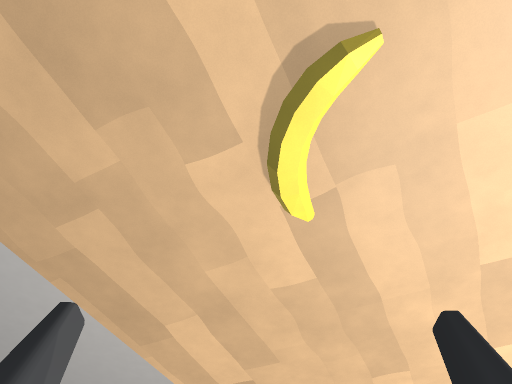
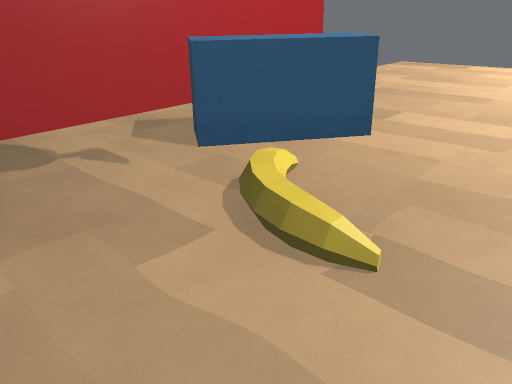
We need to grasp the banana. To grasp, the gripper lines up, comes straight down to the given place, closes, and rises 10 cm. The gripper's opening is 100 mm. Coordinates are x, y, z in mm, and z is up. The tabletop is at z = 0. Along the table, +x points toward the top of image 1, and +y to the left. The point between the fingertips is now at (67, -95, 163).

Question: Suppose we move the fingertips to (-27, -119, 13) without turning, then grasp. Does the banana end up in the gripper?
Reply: No.

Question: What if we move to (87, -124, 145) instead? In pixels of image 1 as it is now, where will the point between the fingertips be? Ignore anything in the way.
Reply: (359, 219)

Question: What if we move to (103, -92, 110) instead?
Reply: (252, 117)

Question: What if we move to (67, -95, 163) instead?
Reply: (257, 316)

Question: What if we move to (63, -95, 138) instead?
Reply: (258, 258)

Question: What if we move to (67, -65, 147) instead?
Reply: (164, 269)

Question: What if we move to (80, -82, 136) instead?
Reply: (218, 217)
